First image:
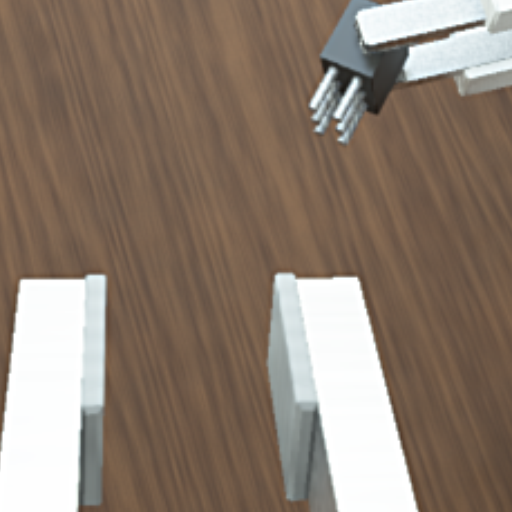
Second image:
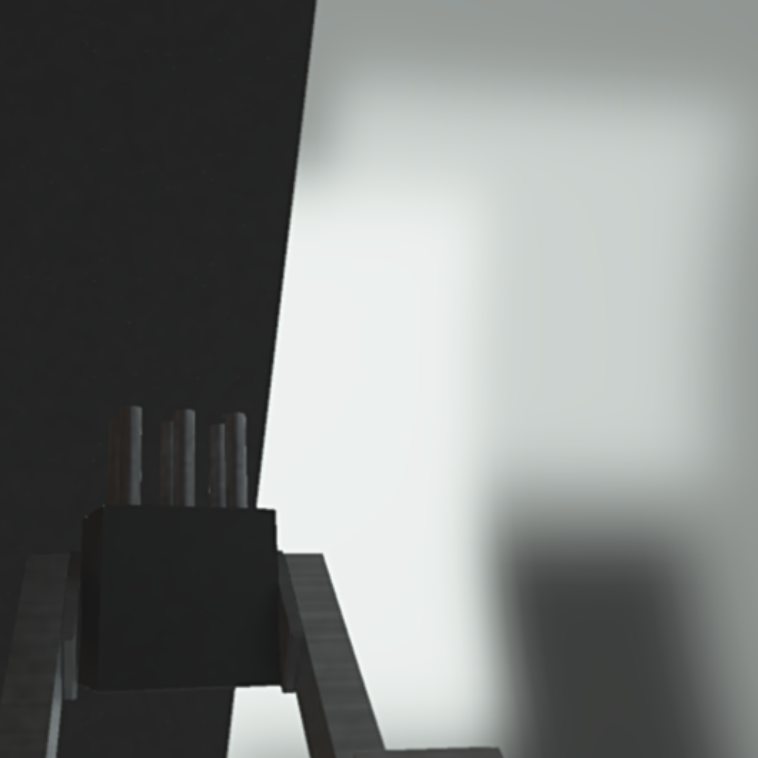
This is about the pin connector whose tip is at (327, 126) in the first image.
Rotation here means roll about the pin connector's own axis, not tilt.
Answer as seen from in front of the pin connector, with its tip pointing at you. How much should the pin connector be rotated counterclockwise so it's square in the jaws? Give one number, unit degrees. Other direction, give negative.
-12
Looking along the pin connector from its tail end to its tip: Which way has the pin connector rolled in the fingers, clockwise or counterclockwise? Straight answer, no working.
clockwise
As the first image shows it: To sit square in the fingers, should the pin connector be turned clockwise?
yes
